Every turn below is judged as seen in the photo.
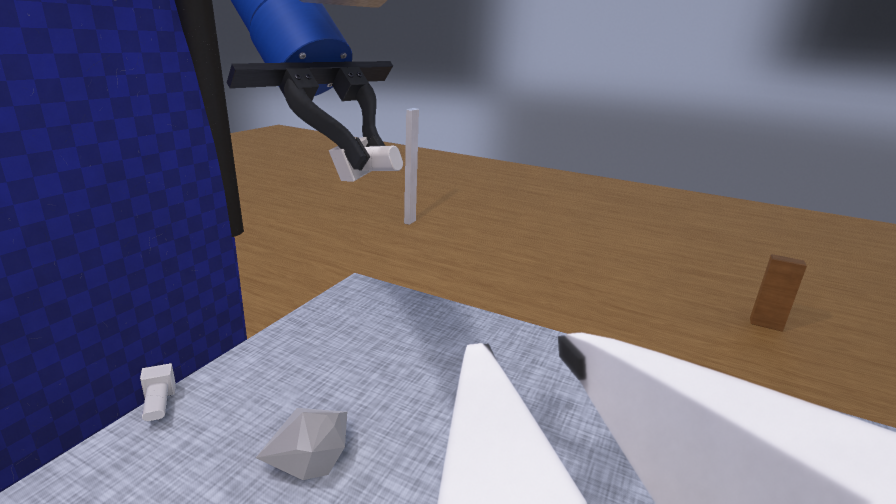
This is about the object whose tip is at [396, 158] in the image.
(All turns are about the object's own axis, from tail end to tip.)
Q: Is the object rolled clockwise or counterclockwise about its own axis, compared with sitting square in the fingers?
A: counterclockwise
